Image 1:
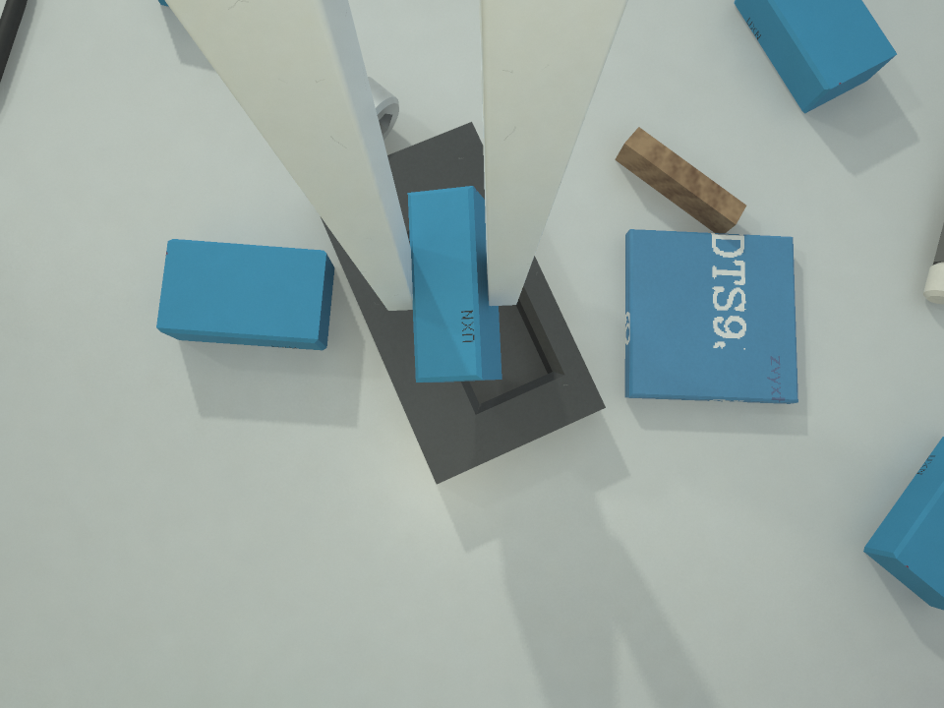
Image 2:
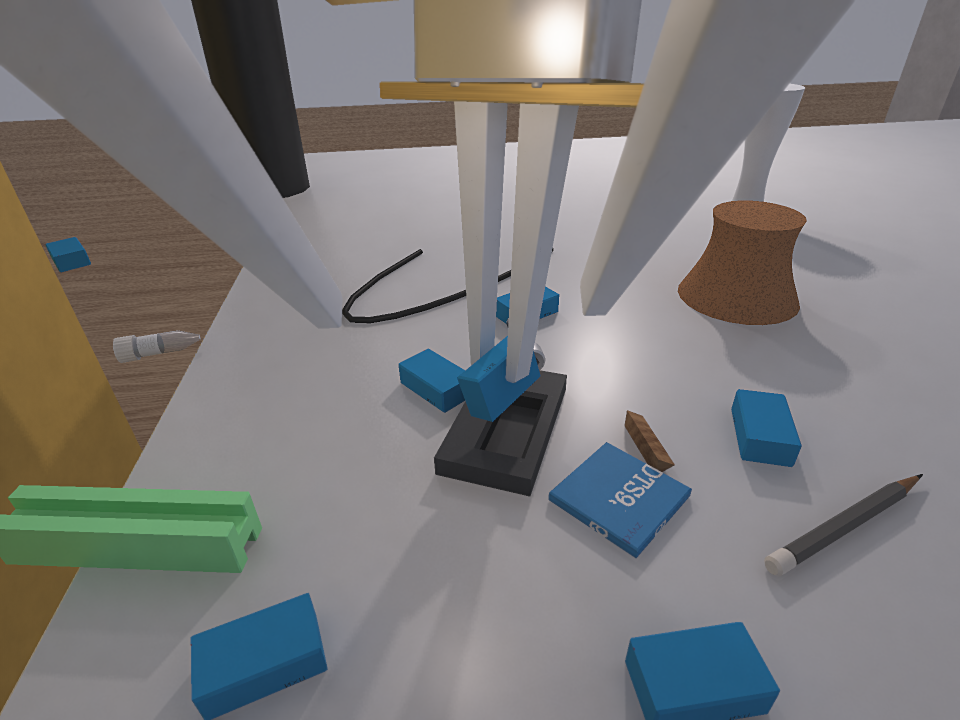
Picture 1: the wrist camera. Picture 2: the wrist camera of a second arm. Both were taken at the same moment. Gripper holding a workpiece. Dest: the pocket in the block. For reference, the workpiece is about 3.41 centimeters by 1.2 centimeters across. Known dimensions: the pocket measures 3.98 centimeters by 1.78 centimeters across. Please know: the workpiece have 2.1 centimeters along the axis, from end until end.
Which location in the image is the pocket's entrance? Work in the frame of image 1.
[479, 304]

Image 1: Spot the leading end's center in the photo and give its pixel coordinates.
[469, 297]

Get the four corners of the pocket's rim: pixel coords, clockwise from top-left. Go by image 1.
[406, 240], [479, 210], [553, 370], [479, 403]

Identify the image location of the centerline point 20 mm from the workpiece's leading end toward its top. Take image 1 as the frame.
[444, 284]

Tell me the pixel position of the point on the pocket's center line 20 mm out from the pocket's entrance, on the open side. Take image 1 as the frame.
[485, 282]

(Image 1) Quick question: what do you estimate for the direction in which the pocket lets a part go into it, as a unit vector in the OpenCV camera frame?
[-0.05, 0.14, 0.99]

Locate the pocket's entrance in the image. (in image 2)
[513, 419]

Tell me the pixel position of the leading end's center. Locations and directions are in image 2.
[507, 397]

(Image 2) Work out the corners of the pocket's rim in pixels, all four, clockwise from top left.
[506, 389], [543, 396], [521, 454], [479, 445]

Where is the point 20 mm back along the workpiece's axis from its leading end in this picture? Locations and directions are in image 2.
[494, 357]

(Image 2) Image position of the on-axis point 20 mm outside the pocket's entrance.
[513, 383]

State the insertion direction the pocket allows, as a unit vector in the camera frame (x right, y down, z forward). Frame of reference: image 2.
[0.02, 0.83, 0.56]

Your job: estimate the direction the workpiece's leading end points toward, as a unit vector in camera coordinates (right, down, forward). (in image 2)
[0.29, 0.84, 0.45]

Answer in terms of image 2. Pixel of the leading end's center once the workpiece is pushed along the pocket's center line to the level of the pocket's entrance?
[507, 418]

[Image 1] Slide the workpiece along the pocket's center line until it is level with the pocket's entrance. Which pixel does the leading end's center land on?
[467, 309]

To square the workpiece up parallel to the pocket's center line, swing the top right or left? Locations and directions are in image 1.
right

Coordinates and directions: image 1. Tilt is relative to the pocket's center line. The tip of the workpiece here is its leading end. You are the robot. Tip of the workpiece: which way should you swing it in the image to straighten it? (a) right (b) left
b

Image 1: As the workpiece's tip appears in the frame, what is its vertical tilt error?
Tip tilted up

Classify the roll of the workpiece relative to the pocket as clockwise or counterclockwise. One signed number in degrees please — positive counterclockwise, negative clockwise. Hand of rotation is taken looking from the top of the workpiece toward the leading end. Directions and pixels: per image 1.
-22

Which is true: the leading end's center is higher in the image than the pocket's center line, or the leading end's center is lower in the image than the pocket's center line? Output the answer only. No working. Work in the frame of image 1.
lower

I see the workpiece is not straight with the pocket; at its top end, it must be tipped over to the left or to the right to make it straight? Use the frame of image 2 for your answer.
It must be tipped to the right.

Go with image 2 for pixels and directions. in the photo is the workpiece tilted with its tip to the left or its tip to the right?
right

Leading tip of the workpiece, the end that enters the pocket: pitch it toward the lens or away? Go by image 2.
Away

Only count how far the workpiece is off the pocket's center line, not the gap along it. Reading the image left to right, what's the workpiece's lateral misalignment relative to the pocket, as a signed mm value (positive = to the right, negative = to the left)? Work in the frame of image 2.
-2.7 mm
